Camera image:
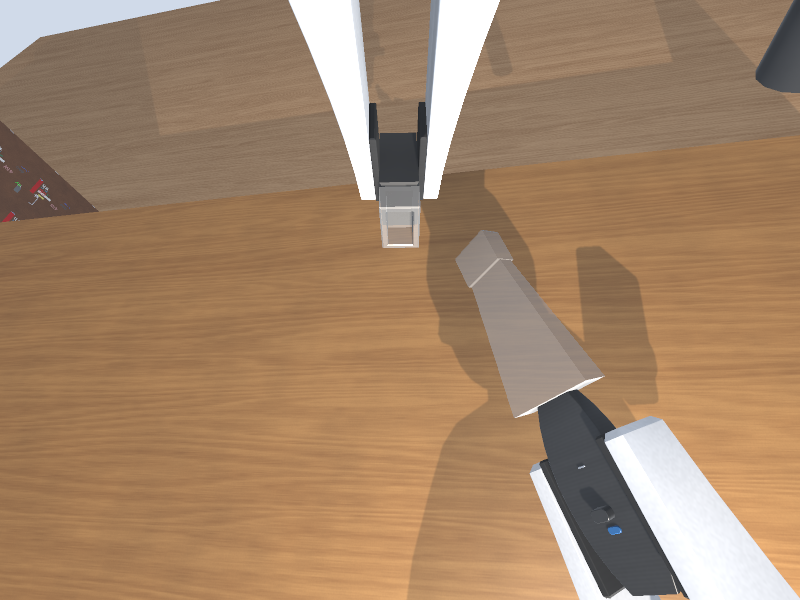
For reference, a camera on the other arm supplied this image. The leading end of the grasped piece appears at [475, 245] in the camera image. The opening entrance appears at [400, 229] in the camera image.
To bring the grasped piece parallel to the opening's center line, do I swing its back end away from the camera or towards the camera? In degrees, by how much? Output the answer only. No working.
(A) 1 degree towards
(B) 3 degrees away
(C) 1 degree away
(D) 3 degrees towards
D

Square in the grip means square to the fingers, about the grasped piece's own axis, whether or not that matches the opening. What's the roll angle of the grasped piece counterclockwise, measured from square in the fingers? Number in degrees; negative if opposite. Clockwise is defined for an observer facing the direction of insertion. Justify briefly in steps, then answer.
Across its leading end, its midline runs from [463, 259] to [488, 230]
Square in the fingers, that would run from [465, 259] to [486, 230]
So it's rolled about 9° clockwise
Answer: -9

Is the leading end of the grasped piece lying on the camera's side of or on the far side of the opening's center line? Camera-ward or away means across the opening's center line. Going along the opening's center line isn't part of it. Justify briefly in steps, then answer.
Leading end at [475, 245], opening at [400, 229]
Gap along the axis ≈ 5.0 mm
Pushed straight in, it lands at [473, 231]
Its miss has a component of 8.6 px away from the camera
Scale that way ≈ 2.4 px/mm
Offset = 8.6 / 2.4 = 3.6 mm
Answer: Far side

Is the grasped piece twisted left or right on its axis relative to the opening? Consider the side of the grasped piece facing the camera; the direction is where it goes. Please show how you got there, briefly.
Across its leading end, its midline runs from [463, 259] to [488, 230]
Matched to the opening, that would run from [472, 257] to [479, 231]
So it's rolled about 30° right
Answer: Right

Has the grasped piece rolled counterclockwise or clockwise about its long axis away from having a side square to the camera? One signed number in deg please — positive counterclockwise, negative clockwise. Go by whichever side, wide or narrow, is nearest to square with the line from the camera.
+35

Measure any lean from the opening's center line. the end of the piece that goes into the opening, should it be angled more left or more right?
right

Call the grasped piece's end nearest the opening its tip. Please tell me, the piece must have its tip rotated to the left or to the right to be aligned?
To the right.

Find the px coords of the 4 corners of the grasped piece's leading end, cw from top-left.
[481, 229], [496, 232], [470, 259], [455, 258]

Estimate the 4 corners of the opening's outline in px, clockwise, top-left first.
[386, 213], [413, 212], [412, 244], [388, 245]

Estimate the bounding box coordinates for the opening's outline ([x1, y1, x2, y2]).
[386, 212, 413, 245]

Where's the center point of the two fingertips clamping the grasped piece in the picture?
[586, 442]

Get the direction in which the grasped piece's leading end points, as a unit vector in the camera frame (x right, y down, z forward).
[-0.33, -0.83, 0.45]

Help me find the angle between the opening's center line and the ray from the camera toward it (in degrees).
50 degrees

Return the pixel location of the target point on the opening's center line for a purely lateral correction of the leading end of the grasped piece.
[400, 244]
